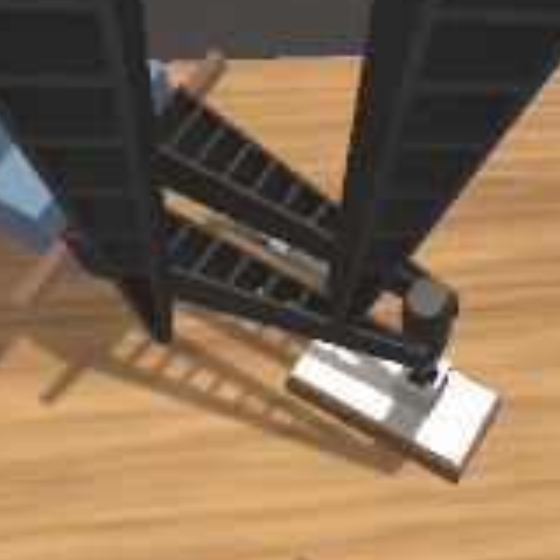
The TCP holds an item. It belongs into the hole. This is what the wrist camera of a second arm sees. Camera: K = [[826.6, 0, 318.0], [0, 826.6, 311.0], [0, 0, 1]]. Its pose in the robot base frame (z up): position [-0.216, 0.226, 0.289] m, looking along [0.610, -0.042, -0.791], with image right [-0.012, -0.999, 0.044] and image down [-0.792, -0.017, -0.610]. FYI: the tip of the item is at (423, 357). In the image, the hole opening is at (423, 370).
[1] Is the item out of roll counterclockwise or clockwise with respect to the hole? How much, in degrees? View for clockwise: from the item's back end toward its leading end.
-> Unclear from this view: somewhere between 11.0 deg clockwise and 17.0 deg counterclockwise. I'd look again from closer, or from another side.
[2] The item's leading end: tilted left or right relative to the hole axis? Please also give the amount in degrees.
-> 0.0 deg
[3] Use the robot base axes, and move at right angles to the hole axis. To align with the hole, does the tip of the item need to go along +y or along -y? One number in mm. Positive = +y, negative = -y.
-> 0
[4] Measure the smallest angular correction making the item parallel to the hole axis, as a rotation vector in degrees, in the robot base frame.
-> [0, 0, 0]
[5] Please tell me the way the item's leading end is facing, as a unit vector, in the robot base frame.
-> [0.22, -0.14, -0.97]
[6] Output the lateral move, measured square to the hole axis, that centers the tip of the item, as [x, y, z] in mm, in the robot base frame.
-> [0.0, 0.0, 0.0]
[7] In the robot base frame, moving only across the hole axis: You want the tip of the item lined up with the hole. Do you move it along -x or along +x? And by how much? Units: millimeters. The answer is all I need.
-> 0 mm
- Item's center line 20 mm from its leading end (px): (425, 334)
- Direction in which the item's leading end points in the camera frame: [0.09, 0.42, 0.90]
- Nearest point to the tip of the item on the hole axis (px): (423, 357)
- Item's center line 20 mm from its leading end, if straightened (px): (425, 334)
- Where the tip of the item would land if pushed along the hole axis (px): (423, 371)
